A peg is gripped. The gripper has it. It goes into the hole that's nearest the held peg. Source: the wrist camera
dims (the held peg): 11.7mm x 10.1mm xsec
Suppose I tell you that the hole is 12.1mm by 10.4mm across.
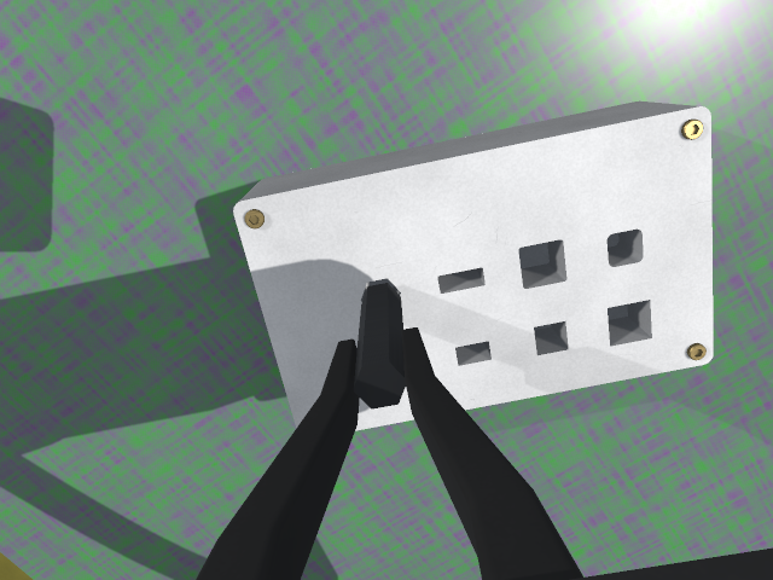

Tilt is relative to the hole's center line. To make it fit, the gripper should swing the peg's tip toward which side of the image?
Left

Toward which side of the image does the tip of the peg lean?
Right

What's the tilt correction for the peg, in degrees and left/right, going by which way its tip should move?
2° left
